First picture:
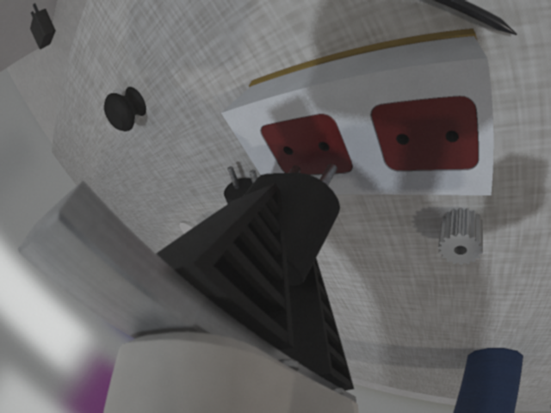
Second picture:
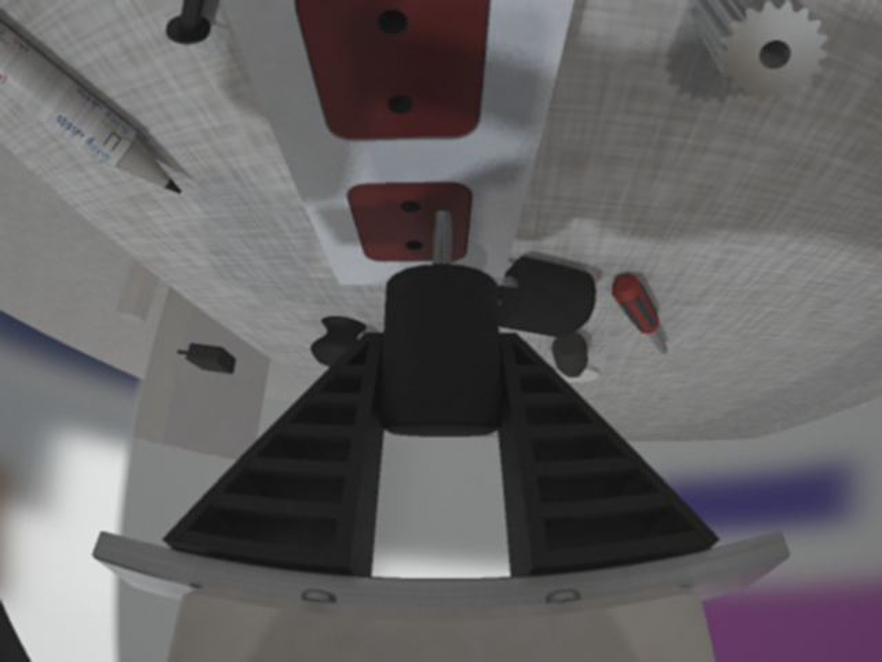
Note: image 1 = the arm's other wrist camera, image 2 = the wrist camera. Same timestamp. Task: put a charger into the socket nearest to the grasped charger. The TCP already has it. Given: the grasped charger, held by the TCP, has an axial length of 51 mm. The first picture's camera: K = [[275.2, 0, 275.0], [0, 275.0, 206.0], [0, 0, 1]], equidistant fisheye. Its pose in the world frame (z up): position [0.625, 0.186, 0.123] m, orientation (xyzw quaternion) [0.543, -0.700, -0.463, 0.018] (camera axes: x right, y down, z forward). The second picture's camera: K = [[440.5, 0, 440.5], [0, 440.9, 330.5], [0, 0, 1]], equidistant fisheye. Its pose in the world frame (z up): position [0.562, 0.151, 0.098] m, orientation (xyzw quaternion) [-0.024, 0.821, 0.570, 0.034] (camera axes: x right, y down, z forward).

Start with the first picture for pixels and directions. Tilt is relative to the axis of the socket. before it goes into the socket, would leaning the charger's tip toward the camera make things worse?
yes
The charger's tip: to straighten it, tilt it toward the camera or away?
Away, by 2°.
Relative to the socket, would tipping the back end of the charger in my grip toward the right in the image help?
Yes
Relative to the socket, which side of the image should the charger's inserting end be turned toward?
Left
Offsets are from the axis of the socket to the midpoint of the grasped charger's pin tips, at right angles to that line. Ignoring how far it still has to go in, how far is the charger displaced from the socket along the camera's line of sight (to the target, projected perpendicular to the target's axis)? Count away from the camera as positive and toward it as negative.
+3.7 mm
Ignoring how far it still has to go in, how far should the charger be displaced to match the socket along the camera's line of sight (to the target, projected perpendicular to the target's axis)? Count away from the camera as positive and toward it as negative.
-3.7 mm
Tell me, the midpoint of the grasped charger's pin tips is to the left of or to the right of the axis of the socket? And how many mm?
right, 7.7 mm
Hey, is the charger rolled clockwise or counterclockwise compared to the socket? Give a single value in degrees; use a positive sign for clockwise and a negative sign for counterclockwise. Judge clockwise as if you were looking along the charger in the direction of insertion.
0
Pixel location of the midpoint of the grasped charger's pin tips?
(314, 167)
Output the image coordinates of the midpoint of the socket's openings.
(305, 148)
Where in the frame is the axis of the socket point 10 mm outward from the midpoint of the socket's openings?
(296, 162)
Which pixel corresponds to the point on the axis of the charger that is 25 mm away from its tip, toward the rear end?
(288, 207)
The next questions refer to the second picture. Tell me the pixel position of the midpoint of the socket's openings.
(412, 227)
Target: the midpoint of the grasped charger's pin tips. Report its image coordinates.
(442, 232)
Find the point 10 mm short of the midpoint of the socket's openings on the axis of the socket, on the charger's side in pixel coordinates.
(411, 258)
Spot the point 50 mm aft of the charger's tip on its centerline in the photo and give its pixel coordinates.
(440, 426)
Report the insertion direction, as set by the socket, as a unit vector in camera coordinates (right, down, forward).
[0.00, -0.94, 0.35]
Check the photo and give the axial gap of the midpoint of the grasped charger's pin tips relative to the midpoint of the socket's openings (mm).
3.6 mm
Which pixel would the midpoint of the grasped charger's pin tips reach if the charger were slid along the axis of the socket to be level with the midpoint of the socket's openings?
(442, 221)
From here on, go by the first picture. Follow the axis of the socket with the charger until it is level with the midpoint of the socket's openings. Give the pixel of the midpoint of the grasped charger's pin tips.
(317, 162)
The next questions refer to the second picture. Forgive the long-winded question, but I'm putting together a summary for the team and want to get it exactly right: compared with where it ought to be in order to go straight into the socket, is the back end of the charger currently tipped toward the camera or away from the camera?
Away
